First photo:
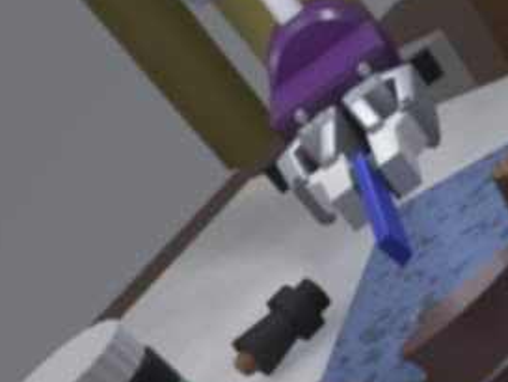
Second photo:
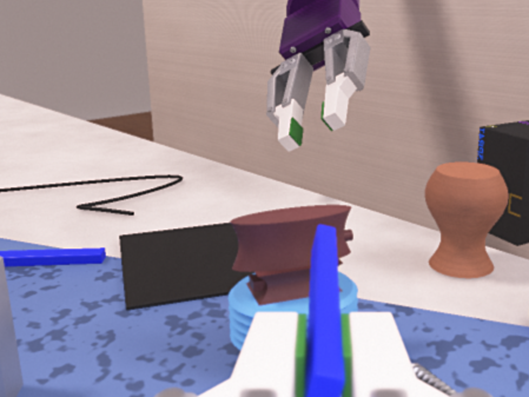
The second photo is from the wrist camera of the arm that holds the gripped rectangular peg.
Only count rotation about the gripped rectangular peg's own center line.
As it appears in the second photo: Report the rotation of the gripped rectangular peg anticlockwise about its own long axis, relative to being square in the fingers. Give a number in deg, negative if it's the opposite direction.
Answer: -12.9

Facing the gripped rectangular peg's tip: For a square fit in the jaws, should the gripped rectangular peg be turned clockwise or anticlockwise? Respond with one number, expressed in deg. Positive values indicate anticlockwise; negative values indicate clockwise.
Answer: -12.9
